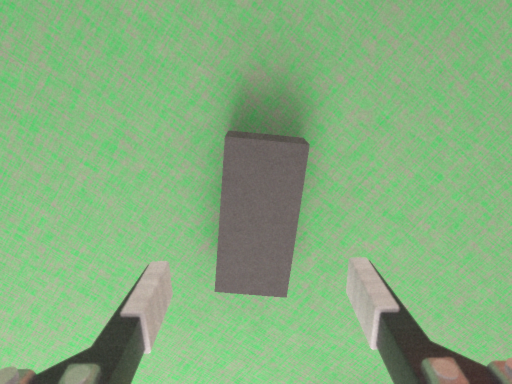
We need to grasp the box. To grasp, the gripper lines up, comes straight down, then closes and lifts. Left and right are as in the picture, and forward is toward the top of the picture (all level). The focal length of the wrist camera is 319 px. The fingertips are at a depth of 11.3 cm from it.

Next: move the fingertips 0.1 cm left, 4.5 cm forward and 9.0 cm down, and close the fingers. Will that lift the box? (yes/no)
no

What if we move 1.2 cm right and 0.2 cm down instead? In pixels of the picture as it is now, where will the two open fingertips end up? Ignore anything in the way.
(206, 274) and (378, 271)

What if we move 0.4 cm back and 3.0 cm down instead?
(188, 248) and (327, 245)

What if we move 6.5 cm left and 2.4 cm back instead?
(5, 333) and (169, 330)
